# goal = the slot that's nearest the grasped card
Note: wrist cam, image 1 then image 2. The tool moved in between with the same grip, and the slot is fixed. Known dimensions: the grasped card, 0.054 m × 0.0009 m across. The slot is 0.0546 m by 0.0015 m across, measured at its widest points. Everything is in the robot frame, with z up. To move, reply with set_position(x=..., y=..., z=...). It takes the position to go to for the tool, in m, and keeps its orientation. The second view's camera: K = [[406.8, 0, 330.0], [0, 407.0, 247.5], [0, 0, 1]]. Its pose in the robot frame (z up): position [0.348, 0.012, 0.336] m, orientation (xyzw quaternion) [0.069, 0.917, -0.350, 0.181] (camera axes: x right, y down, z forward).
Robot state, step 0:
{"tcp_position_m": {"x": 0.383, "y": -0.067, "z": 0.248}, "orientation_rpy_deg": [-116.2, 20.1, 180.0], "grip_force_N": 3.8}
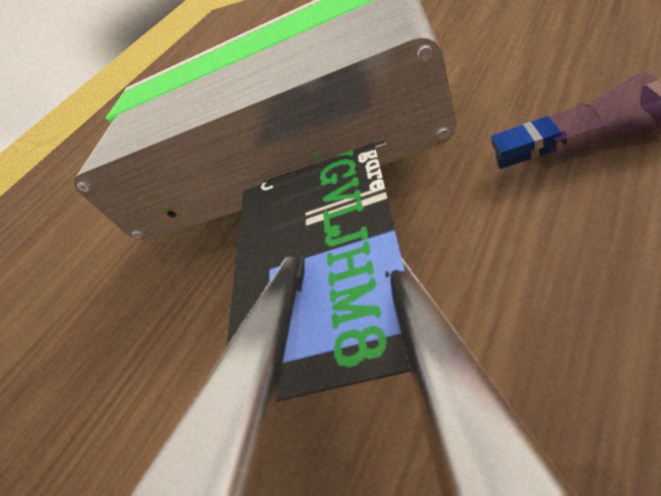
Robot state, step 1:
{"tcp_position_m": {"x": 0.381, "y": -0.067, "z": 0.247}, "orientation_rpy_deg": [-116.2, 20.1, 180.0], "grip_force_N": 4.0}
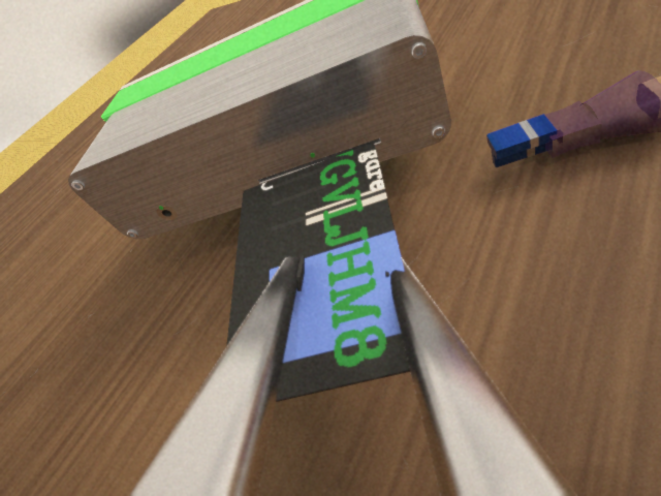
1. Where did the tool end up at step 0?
{"x": 0.383, "y": -0.067, "z": 0.248}
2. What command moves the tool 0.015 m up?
set_position(x=0.381, y=-0.067, z=0.262)
